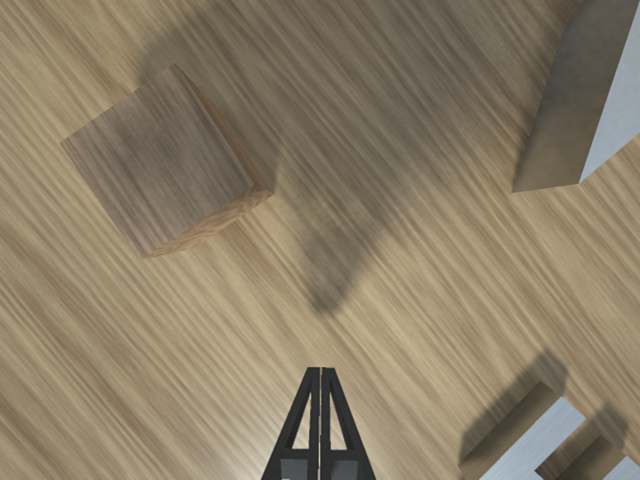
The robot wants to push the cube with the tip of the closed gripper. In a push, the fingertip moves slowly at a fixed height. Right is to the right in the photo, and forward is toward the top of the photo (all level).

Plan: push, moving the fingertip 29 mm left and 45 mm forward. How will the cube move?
It slides along with almost no turn.

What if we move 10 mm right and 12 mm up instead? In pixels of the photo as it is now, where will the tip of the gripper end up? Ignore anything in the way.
[361, 395]

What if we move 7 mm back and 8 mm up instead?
[320, 413]

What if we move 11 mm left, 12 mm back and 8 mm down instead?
[284, 401]
